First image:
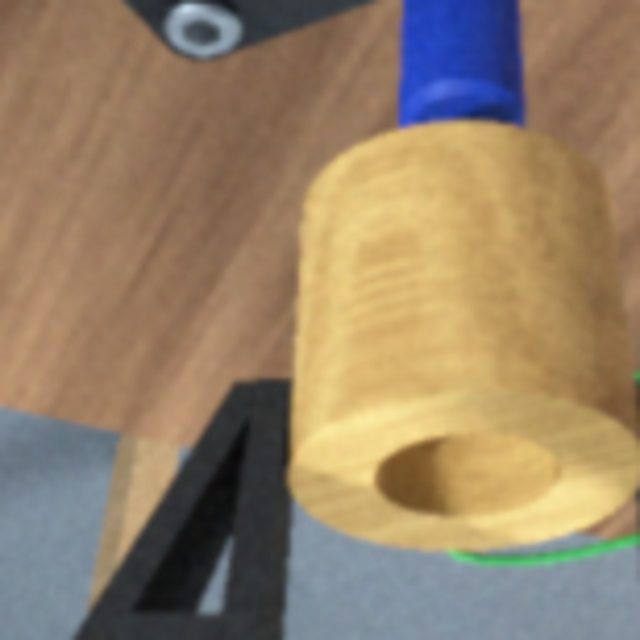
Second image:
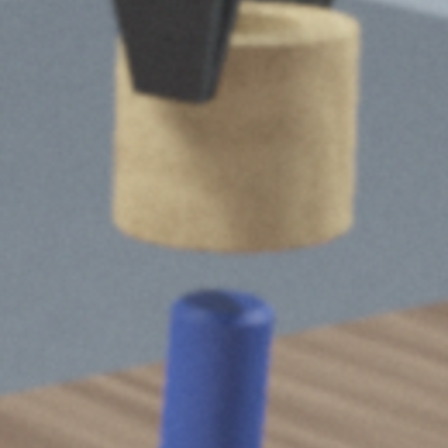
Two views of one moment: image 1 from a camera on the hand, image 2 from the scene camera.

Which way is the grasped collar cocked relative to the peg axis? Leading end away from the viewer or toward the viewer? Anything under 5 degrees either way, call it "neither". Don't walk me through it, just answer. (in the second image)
neither

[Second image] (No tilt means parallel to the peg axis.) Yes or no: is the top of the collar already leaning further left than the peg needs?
yes

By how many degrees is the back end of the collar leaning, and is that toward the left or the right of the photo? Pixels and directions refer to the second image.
3°, toward the left.
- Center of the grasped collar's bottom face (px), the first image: (458, 211)
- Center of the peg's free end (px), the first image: (462, 130)
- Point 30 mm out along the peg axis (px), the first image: (467, 633)
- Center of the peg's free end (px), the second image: (223, 301)
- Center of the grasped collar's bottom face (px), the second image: (233, 222)
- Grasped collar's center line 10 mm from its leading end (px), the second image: (237, 97)
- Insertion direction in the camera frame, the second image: [-0.10, 0.99, 0.12]
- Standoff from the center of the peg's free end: 6.3 mm
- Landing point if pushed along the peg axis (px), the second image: (226, 300)
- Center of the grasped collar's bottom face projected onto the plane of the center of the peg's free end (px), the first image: (457, 128)

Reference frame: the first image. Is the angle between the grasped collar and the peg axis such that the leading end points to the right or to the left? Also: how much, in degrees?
Left, 1 degree
